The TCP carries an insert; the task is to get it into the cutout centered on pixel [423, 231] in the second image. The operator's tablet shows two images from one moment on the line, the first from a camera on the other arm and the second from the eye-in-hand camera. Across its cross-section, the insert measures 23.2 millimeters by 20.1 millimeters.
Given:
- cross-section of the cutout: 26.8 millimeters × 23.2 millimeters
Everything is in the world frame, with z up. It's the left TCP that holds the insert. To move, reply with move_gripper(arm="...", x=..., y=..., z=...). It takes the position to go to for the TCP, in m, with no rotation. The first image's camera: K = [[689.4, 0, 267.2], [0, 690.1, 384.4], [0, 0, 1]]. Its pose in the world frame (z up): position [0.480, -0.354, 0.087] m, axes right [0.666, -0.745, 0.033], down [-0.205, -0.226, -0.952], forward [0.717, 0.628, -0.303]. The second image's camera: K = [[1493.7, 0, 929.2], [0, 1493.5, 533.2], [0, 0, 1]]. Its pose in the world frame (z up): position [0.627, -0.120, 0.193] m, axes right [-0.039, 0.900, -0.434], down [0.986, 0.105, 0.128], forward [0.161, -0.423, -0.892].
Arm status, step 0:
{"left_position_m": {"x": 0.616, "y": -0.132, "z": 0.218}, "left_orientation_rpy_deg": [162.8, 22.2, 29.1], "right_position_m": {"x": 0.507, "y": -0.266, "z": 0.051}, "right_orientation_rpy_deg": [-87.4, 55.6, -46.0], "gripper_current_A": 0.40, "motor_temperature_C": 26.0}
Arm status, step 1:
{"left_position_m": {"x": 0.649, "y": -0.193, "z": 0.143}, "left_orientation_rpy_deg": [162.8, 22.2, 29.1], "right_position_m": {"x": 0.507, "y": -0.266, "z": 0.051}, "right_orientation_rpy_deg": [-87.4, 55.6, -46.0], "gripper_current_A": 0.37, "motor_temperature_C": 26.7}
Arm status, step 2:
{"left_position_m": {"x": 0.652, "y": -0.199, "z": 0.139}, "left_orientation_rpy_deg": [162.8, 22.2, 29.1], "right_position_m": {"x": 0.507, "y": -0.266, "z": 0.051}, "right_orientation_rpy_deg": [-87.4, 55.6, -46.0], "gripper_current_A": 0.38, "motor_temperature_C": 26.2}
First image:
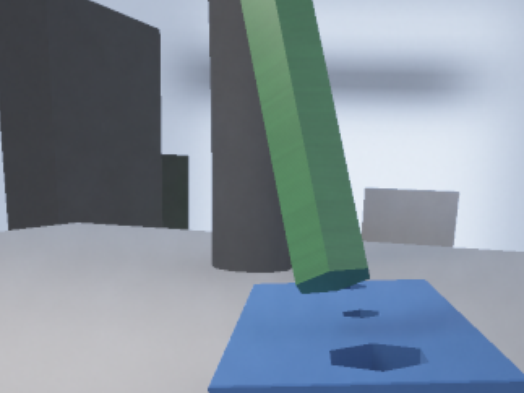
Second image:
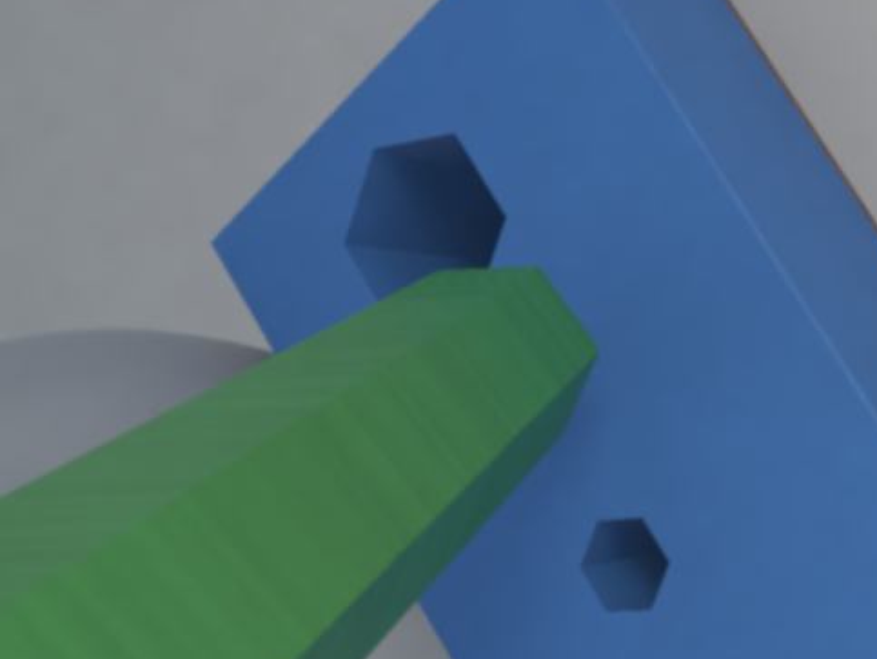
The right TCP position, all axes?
{"x": 0.507, "y": -0.266, "z": 0.051}
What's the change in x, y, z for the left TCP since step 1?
{"x": 0.003, "y": -0.006, "z": -0.004}
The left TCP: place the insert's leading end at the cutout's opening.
move_gripper(arm="left", x=0.638, y=-0.224, z=0.125)
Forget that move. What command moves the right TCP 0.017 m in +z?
move_gripper(arm="right", x=0.507, y=-0.266, z=0.068)
